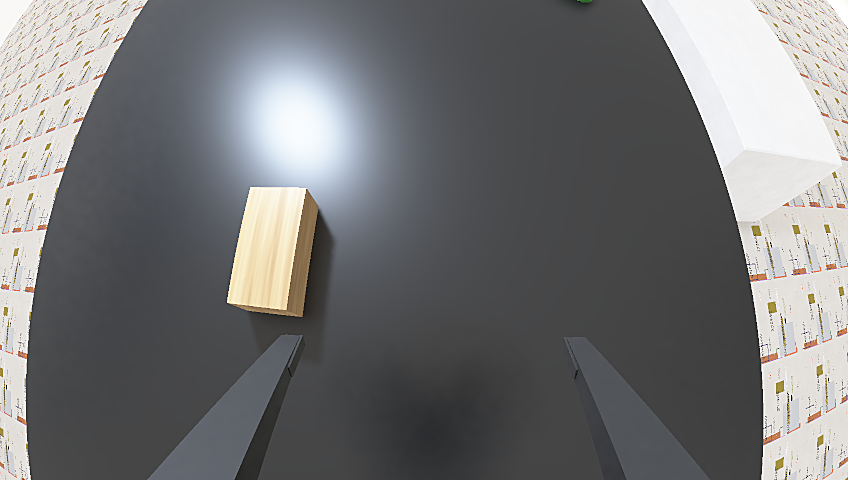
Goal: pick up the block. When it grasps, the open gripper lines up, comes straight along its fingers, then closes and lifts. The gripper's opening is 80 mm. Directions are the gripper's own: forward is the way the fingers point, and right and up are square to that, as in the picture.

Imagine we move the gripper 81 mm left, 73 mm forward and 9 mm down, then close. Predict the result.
It's held firmly, and lifts cleanly.

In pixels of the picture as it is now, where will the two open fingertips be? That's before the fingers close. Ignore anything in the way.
(208, 251) and (348, 254)

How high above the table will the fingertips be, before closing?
16 mm

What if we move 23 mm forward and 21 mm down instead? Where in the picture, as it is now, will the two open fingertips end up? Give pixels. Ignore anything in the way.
(330, 342) and (536, 344)

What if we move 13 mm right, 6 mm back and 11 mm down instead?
(345, 380) and (596, 376)

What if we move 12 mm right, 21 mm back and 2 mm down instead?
(327, 396) and (616, 391)

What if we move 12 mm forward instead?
(314, 316) and (552, 317)
